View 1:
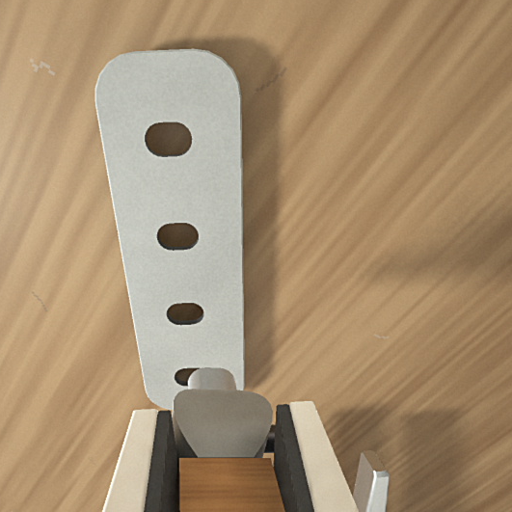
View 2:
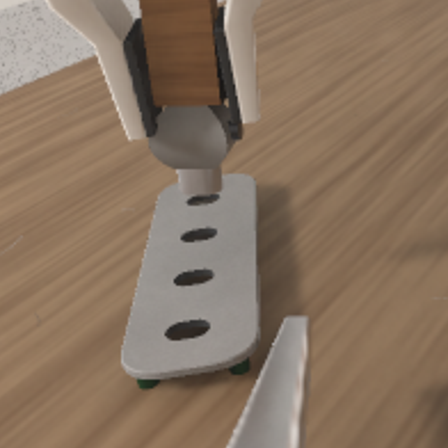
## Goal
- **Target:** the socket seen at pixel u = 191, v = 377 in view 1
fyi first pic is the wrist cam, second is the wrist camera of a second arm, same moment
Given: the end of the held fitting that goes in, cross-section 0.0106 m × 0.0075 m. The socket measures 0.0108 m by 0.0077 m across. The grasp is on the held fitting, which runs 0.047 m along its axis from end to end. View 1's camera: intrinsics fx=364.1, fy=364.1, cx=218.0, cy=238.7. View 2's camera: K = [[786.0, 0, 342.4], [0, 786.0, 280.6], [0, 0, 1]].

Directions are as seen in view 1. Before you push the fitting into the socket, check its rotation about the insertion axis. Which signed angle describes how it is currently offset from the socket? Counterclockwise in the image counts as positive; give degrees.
-10.9°

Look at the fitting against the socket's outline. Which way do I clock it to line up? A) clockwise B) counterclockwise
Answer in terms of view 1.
B

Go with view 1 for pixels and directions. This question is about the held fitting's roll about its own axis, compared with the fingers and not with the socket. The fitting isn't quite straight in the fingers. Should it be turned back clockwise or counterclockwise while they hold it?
It should be turned back counterclockwise, 10.7 degrees.

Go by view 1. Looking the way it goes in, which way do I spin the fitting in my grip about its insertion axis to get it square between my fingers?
Counterclockwise

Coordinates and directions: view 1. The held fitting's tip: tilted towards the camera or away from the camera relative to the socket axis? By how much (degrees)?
Away, 4.5 degrees

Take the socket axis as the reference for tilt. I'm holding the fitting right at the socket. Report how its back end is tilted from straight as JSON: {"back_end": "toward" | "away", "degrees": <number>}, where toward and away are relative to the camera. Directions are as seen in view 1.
{"back_end": "toward", "degrees": 4.5}

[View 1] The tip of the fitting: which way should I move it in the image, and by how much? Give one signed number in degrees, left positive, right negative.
-4.7°

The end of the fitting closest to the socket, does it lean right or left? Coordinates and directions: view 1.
It leans left.

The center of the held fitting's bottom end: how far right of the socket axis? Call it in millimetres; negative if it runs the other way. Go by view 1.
5.3

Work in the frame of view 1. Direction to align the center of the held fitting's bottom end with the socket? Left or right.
Left

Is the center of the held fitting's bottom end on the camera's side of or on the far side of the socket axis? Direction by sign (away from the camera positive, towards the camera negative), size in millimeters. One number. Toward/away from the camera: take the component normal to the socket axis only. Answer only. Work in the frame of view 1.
-24.4

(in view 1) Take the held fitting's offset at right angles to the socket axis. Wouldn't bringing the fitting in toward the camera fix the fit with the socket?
No
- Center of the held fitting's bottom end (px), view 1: (211,380)
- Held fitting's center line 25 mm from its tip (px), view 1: (225,491)
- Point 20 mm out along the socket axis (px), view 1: (188,435)
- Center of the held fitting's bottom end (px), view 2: (201,190)
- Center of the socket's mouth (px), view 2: (187,329)
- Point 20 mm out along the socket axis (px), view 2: (168,256)
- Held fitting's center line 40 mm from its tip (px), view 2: (180,20)
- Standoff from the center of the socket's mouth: 24.2 mm
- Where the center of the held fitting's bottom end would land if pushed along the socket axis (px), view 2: (221,274)
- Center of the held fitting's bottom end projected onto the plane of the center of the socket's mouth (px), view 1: (210,314)

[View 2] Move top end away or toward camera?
toward
